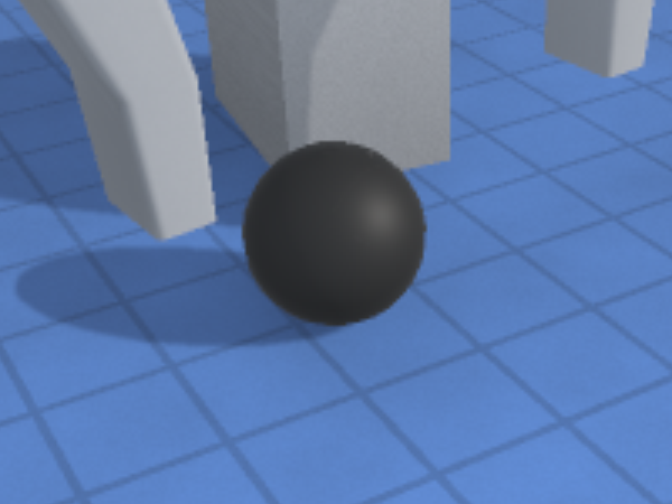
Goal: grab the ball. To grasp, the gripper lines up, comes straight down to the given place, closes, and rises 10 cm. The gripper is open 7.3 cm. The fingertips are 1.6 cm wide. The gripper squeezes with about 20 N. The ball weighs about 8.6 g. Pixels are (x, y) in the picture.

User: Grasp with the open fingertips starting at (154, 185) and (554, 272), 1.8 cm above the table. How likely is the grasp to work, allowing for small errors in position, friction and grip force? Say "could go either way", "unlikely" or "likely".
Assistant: likely
